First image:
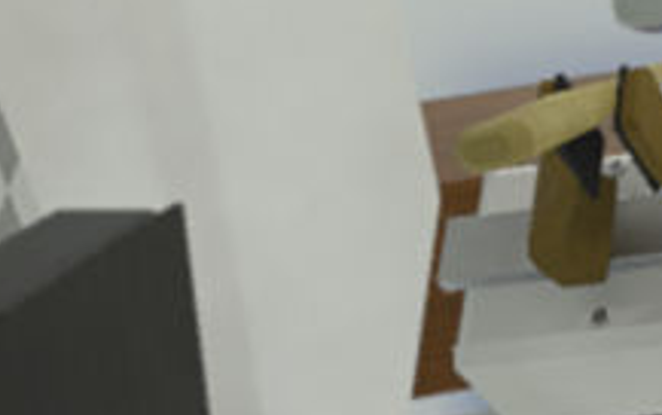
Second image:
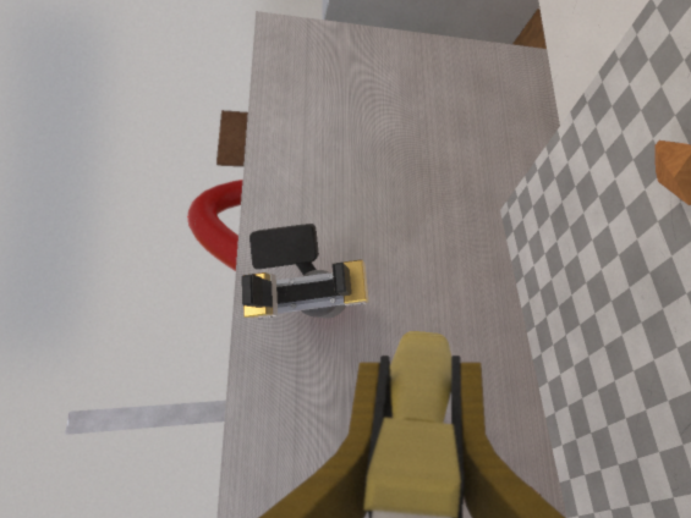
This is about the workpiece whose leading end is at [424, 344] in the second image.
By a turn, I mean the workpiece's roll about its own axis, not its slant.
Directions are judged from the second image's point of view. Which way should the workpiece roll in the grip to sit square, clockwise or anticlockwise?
Anticlockwise
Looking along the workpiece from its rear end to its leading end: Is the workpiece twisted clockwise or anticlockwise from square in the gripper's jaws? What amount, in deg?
5.4 degrees clockwise
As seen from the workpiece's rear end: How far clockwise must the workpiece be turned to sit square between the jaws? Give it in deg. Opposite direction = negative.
-5.4
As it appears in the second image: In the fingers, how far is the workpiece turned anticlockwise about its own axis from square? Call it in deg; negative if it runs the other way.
-5.4
